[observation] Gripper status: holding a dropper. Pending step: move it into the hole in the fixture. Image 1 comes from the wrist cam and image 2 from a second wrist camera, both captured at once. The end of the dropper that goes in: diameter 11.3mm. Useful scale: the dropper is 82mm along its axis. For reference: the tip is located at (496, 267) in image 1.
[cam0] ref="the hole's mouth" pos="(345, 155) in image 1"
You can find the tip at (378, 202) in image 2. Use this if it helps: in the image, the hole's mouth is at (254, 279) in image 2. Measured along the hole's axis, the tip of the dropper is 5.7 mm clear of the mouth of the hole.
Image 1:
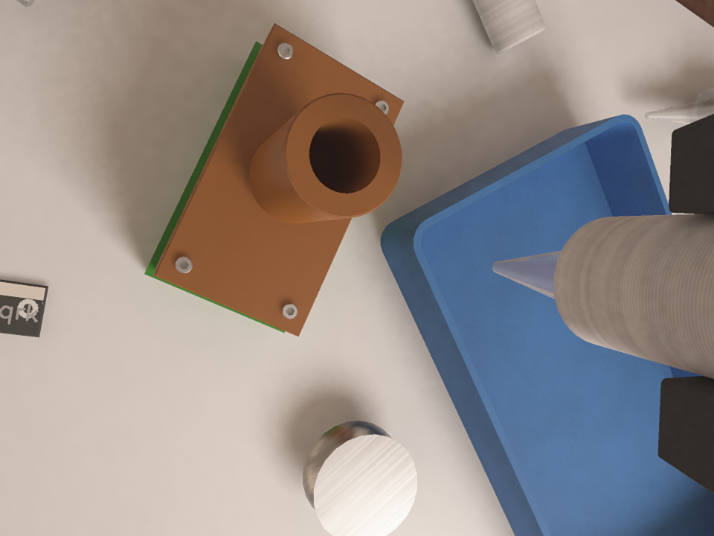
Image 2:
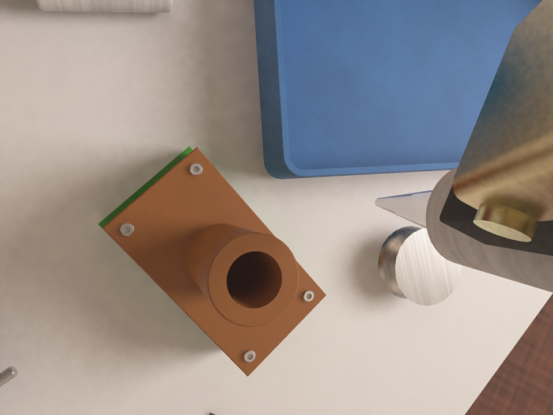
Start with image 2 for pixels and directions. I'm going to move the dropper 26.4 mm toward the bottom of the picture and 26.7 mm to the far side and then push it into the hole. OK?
No. That move goes the wrong way. Tilt the dropper's rear end 4 deg toward the top of the picture, pivoting on its tip. Move the dropper 26.4 mm toward the bottom of the picture and 26.7 mm to the near side. Then slide it straight in.
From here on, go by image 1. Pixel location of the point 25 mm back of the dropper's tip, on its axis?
(572, 276)
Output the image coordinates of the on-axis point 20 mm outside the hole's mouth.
(383, 139)
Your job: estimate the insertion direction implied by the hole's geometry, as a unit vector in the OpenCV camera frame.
[-0.32, -0.05, 0.95]
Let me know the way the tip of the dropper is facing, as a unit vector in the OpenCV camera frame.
[-0.26, -0.06, 0.96]
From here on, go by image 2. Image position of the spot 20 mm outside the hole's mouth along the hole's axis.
(279, 295)
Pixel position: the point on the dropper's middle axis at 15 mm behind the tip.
(411, 206)
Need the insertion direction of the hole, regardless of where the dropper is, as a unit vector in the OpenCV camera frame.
[-0.30, -0.02, 0.95]
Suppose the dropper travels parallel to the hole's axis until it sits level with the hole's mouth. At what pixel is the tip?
(367, 202)
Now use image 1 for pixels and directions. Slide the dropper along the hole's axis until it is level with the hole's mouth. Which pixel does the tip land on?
(482, 265)
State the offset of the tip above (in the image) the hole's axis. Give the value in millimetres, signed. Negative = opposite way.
-24.7
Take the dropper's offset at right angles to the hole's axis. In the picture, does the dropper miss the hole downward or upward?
It misses downward in the picture.
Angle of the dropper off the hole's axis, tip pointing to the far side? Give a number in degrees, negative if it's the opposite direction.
4
